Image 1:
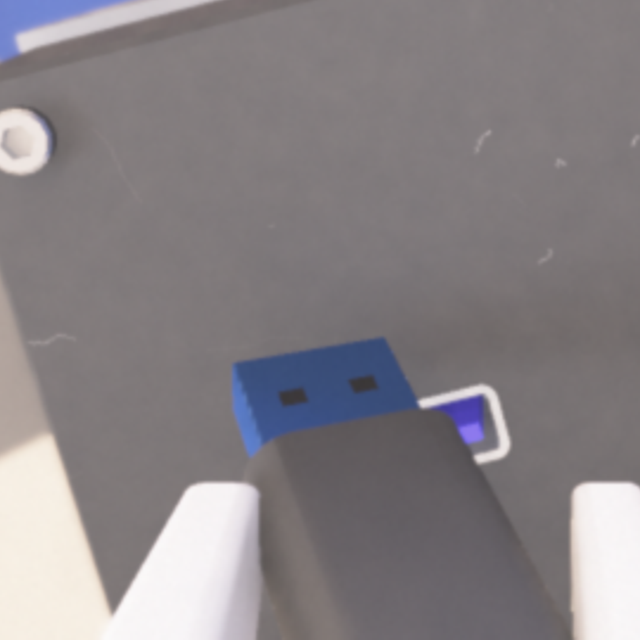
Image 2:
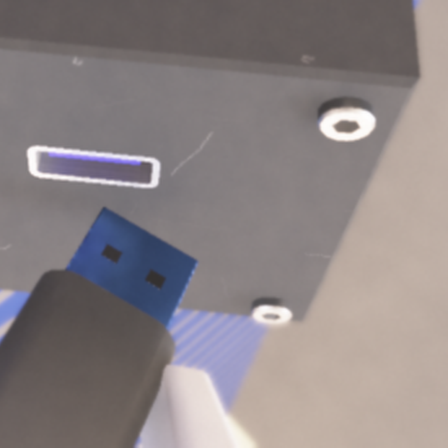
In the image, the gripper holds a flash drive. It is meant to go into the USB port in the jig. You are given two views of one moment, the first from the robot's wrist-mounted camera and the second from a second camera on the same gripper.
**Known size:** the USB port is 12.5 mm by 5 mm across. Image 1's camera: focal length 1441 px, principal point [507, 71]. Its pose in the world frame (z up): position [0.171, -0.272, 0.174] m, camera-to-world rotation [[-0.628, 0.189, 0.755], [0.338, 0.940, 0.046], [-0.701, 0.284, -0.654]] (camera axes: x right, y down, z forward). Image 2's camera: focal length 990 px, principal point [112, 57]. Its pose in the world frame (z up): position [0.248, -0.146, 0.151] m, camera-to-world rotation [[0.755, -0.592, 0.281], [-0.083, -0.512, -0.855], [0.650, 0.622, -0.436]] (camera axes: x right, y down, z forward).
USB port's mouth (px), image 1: [419, 438]
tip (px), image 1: [309, 371]
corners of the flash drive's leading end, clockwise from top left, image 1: [231, 361], [385, 334], [384, 382], [232, 410]
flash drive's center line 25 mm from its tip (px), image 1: [407, 599]
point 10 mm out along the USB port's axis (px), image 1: [412, 493]
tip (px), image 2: [144, 244]
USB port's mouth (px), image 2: [93, 167]
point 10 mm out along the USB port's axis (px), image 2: [82, 254]
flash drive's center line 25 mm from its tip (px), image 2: [50, 421]
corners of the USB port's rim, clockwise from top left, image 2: [34, 149], [153, 161], [151, 184], [36, 172]
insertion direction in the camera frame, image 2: [0.10, -0.80, 0.58]
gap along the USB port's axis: 4.0 mm
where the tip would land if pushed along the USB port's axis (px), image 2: [147, 212]
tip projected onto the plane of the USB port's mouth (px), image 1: [316, 354]
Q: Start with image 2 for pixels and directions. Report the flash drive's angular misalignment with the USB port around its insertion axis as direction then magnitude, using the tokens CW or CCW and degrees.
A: CW 14.6
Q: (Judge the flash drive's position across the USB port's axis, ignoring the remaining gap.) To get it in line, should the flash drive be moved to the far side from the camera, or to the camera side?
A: To the camera side, 8.8 mm.
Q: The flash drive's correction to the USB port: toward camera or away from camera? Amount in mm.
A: Toward camera, 8.8 mm.
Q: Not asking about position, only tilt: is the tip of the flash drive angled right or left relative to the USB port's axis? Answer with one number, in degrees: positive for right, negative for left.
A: 16.9
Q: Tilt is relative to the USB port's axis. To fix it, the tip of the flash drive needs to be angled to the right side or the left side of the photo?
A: It needs to be angled to the left side.
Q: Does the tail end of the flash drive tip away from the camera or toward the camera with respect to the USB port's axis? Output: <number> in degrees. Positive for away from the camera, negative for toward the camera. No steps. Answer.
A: -20.3
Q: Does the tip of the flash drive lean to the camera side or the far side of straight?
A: It leans to the far side, by 20.3°.
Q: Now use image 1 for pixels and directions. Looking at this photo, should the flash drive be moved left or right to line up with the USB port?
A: It should be moved right.
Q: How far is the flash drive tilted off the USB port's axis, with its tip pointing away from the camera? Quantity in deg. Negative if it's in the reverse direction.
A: -10.4
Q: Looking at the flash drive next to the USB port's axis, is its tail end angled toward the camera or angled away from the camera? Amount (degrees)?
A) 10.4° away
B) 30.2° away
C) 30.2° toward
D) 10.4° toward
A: A
